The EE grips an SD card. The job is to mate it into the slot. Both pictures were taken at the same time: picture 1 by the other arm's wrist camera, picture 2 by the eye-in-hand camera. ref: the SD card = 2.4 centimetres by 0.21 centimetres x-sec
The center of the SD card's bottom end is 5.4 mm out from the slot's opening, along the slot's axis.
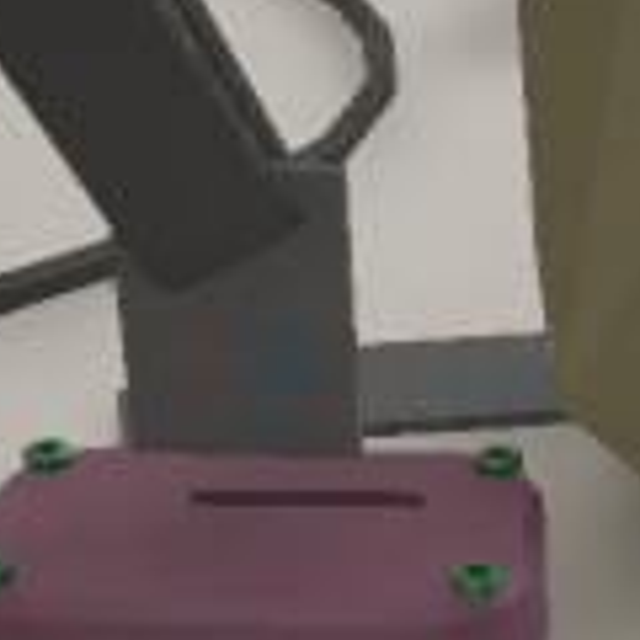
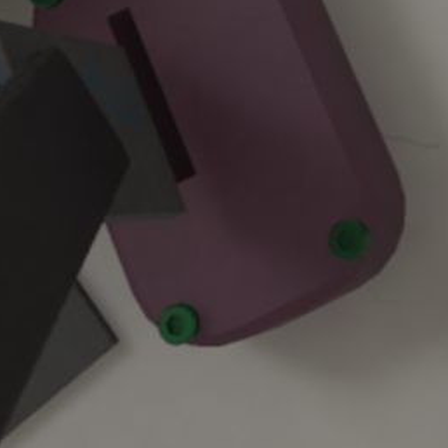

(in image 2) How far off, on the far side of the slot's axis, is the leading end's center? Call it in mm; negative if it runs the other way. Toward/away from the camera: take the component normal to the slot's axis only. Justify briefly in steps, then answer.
Image 2: leading end at (148, 131), slot at (150, 95)
Image 1: leading end at (248, 452), slot at (305, 498)
Let g be the gap along the axis, d the offset away from image 2's camera, and s the offset downward in image 2
s ≈ 4.9 mm
In image 2 it looks -0.4 mm out along the axis: 0.41 g + 0.91 d - 0.03 s = -0.4
In image 1 it looks 5.3 mm out along the axis: 0.88 g + 0.35 d + 0.31 s = 5.3
Solving: g = 5.4 mm, d = -2.7 mm
=> -2.7

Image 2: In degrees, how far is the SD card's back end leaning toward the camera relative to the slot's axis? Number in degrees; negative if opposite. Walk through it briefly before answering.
If it were straight, the SD card would be seen about 24° from end-on
It's seen about 25° from end-on
Its back end leans 25 - 24 = 1° away from the camera, so its leading end points toward the camera
=> -1

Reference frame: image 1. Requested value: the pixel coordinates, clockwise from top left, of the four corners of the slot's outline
(190, 489), (425, 492), (421, 508), (184, 505)

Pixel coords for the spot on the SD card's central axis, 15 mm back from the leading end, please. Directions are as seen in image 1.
(237, 322)

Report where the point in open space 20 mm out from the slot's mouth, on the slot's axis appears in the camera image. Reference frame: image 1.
(289, 327)

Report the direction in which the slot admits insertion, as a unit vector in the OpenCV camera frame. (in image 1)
[0.00, 0.84, 0.55]

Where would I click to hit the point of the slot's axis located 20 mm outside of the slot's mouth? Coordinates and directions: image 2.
(81, 87)

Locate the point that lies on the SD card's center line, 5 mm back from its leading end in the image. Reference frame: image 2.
(131, 130)

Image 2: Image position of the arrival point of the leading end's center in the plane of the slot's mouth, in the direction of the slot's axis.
(165, 132)

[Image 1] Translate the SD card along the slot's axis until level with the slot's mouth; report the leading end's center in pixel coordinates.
(253, 497)

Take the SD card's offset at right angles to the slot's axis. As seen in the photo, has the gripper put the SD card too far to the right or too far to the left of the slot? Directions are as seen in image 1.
It has put it too far to the left.

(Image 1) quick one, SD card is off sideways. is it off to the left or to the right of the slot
to the left
